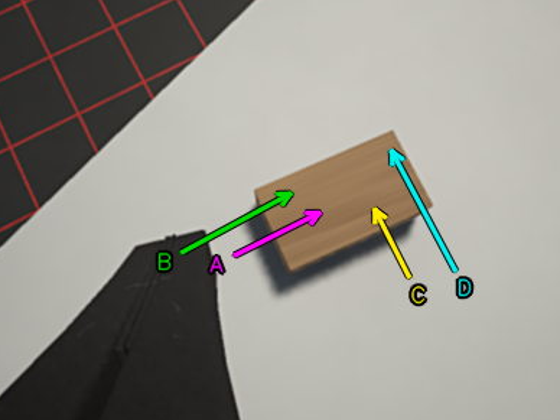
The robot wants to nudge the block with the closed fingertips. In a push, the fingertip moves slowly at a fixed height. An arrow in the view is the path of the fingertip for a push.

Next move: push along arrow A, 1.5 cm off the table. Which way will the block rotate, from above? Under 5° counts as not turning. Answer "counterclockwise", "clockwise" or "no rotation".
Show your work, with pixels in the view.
The push goes from (235, 255) to (319, 213).
In the view, it goes mostly right.
The center of mass is at (339, 204).
The push's line passes through the center of mass.
Pushing right, through the center of mass, slides it with almost no turn.
Answer: no rotation
